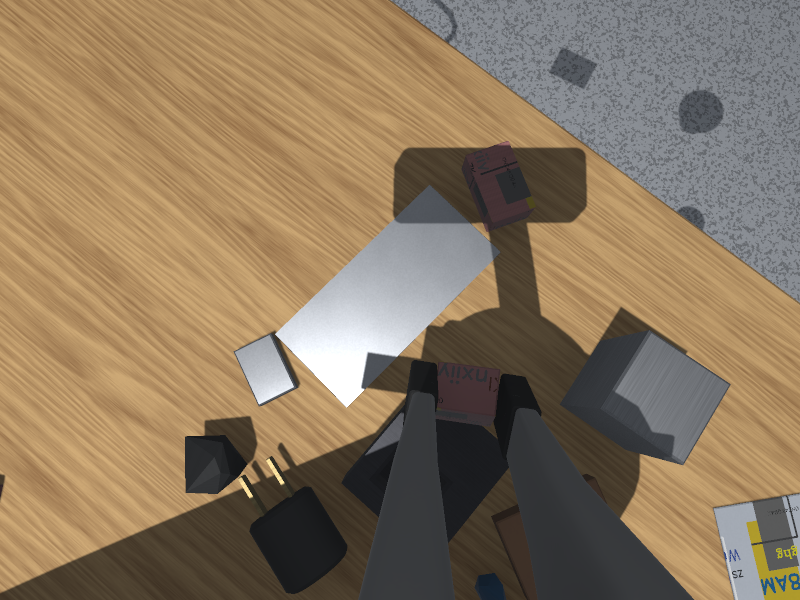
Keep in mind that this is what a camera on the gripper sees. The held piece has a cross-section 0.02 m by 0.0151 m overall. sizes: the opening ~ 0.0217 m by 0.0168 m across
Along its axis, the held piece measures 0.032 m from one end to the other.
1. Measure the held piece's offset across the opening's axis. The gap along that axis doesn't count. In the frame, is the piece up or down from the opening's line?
It's up from the line in the frame.
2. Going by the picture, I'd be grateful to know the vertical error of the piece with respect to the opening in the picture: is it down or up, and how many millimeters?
Up, 29 mm
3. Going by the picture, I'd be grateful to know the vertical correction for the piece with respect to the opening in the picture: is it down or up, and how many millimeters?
Down, 29 mm
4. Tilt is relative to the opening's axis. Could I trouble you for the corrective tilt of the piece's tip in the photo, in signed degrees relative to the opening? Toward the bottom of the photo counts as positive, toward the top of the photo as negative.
-9.6°
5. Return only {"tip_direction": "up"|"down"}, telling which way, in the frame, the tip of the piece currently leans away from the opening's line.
{"tip_direction": "down"}
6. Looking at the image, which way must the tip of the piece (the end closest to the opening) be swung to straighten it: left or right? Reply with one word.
left
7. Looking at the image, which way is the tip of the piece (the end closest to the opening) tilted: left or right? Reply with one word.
right
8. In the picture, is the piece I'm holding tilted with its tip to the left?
No
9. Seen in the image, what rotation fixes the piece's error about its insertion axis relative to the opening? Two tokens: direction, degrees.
clockwise 32.3
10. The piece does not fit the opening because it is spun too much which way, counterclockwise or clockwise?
counterclockwise
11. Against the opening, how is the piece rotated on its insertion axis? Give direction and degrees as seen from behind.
Anticlockwise 32.3°
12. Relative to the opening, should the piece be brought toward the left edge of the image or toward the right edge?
It should be brought toward the left edge.
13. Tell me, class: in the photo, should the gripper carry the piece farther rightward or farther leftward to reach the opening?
It should carry it farther leftward.
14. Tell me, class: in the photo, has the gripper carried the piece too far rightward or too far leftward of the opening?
It has carried it too far rightward.
